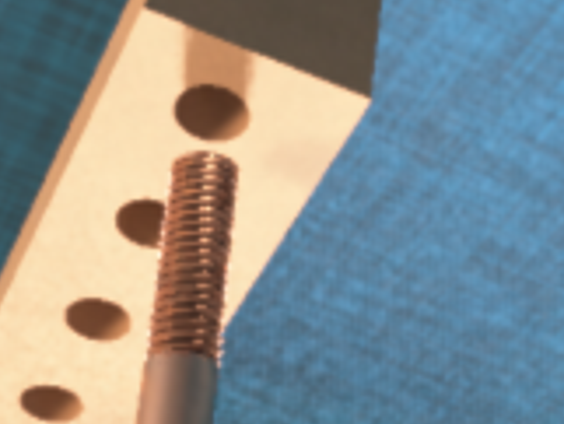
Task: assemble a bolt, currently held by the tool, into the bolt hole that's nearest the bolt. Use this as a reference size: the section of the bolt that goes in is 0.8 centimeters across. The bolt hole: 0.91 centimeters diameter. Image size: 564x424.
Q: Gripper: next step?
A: Tilt the bolt's back end 7° left and 16° to the near side, pivoting on its tip. Move the bolt 0.9 mm left and 2.9 mm to the near side. Then push it straight in.
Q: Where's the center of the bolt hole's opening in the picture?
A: (211, 113)
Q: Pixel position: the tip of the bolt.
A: (205, 166)
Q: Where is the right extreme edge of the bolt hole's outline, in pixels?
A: (249, 122)
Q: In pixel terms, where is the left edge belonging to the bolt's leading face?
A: (172, 162)
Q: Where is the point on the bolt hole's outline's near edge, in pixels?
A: (219, 86)
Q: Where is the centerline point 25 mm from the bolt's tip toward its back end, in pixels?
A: (180, 376)
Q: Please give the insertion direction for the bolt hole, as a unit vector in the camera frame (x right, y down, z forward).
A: [-0.01, -0.60, 0.80]
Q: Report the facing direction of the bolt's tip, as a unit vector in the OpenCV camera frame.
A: [-0.03, -0.81, 0.58]
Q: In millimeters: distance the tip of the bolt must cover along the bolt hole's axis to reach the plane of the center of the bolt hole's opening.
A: 5.8 mm
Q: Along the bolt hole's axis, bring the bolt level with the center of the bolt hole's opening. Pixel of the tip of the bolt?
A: (214, 132)
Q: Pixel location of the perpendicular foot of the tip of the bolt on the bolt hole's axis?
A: (202, 147)
